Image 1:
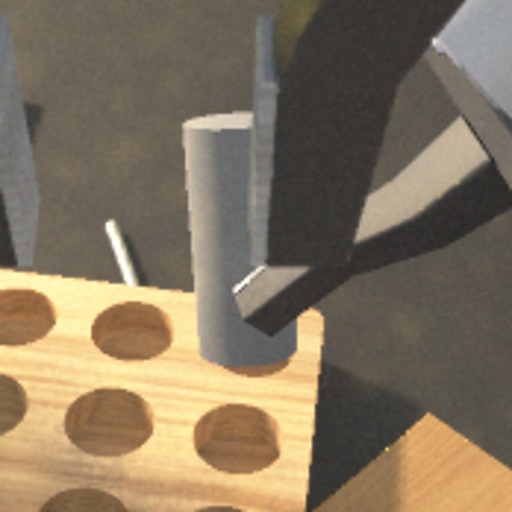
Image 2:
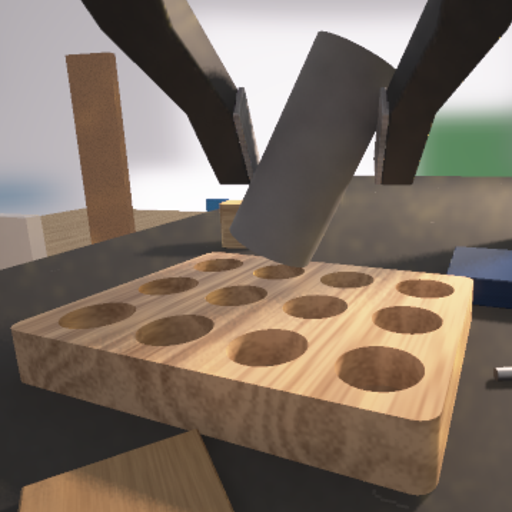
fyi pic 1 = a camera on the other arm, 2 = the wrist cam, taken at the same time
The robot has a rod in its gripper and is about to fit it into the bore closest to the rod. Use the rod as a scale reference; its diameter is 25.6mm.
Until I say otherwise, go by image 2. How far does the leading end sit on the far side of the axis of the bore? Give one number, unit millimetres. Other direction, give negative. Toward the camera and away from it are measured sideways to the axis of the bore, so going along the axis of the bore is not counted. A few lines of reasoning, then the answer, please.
Image 2: leading end at (270, 245), bore at (267, 346)
Image 1: leading end at (248, 349), bore at (238, 438)
Let g be the gap along the axis, d the offset away from image 2's camera, and s the offset to the right in image 2
s ≈ 2.2 mm
In image 2 it looks 29.2 mm out along the axis: 0.9 g + 0.44 d = 29.2
In image 1 it looks 0.4 mm across the axis (right is positive): -0.88 d - 0.48 s = 0.4
Solving: g = 33.3 mm, d = -1.7 mm
Answer: -1.7

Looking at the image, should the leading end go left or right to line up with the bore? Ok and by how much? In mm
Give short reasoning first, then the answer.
Leading end at (270, 245), bore at (267, 346)
Gap along the axis ≈ 33.4 mm
Pushed straight in, it lands at (274, 348)
Its miss has a component of 7.1 px right
Scale that way ≈ 3.19 px/mm
Offset = 7.1 / 3.19 = 2.2 mm
Answer: left, 2.2 mm

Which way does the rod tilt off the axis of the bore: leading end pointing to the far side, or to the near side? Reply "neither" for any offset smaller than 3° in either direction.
far side

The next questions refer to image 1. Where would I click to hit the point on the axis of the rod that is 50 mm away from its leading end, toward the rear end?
(238, 156)

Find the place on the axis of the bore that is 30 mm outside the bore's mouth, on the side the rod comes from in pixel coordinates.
(245, 366)

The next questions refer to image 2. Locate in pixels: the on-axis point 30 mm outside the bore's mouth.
(263, 255)

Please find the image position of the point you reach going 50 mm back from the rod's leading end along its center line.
(345, 87)

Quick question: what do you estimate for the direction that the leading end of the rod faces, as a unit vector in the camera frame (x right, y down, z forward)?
[-0.45, 0.87, 0.21]

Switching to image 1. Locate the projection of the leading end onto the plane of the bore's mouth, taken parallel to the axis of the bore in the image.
(240, 430)

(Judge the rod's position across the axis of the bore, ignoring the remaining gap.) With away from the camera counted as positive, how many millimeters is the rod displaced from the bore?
2.8 mm
